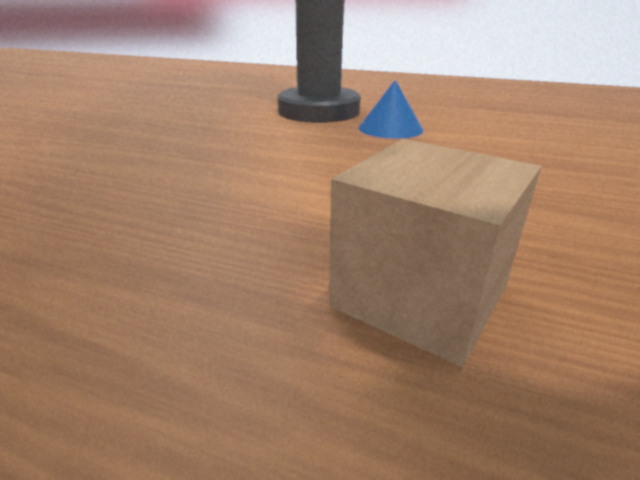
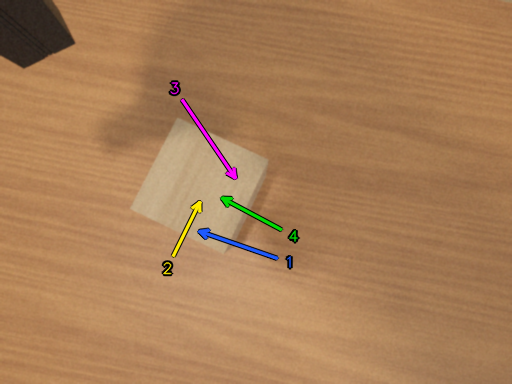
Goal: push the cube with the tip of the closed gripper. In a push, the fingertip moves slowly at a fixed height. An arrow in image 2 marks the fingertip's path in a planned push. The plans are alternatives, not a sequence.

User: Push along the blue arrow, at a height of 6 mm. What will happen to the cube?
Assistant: It slides, and turns clockwise by about 40° (seen from above).

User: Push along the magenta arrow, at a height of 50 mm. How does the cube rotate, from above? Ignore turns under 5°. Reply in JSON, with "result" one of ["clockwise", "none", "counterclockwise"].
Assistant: {"result": "clockwise"}
